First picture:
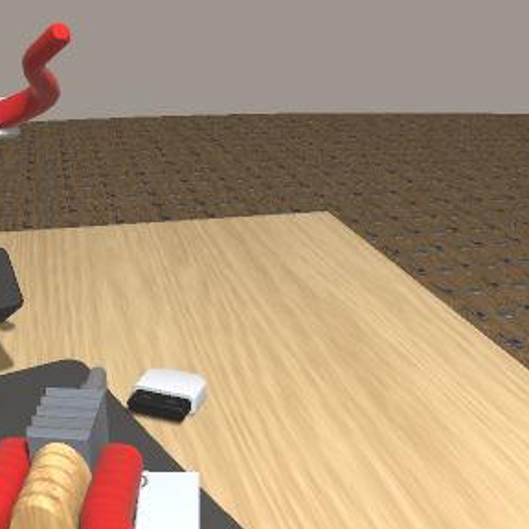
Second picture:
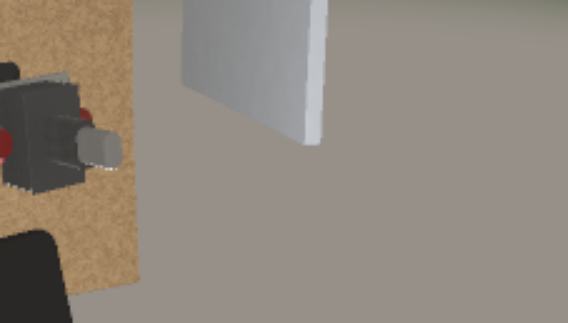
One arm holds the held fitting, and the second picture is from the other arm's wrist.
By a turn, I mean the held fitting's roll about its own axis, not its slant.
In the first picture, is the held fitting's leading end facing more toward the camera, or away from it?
away
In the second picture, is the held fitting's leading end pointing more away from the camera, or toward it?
toward
